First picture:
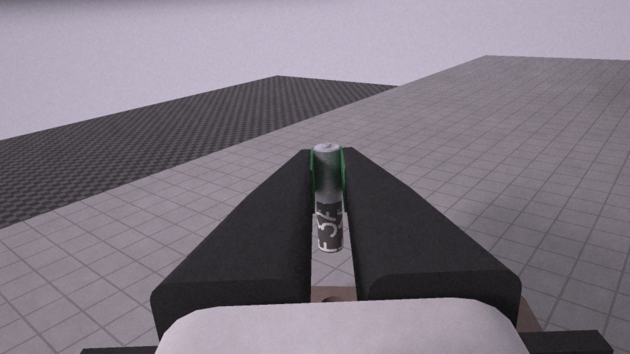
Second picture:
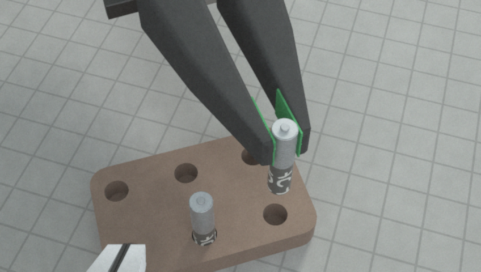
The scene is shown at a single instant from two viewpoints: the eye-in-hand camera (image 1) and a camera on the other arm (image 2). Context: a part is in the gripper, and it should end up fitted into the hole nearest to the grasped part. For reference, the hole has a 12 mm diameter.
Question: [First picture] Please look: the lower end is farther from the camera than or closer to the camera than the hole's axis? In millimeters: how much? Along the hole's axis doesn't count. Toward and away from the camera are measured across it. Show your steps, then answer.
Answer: The first picture: lower end at (331,247), hole at (333,304)
The second picture: lower end at (278,185), hole at (275,214)
Let g be the gap along the axis, d the offset away from the first picture's camera, and s the offset to the right in the first picture
s ≈ 0.0 mm
In the first picture it looks 23.2 mm out along the axis: 0.78 g + 0.62 d = 23.2
In the second picture it looks 13.0 mm out along the axis: 0.46 g - 0.78 d - 0.42 s = 13.0
Solving: g = 29.3 mm, d = 0.6 mm
Final answer: Farther, 0.6 mm
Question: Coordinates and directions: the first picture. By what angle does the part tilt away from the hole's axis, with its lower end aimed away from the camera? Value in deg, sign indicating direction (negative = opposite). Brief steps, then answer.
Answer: Lower end at (331,247)
30 mm back along its center line: (328,180)
If it were straight, that would be at (327,181)
The difference has a component of 0.4 px farther from the camera
At about 0.98 px/mm, that's 0.4 / 0.98 = 0.4 mm
Its tail end leans asin(0.4 / 30) = 1° that way, so its lower end points closer to the camera
Final answer: -1
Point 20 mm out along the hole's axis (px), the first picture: (332,266)
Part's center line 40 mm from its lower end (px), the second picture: (284,134)
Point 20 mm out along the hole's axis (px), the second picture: (277,193)
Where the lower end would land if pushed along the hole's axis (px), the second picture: (275,215)
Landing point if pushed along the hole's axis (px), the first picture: (333,303)
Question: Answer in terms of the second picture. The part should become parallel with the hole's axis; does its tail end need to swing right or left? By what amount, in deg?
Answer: 0°
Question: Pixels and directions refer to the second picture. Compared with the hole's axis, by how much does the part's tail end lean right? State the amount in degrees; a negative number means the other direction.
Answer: 0
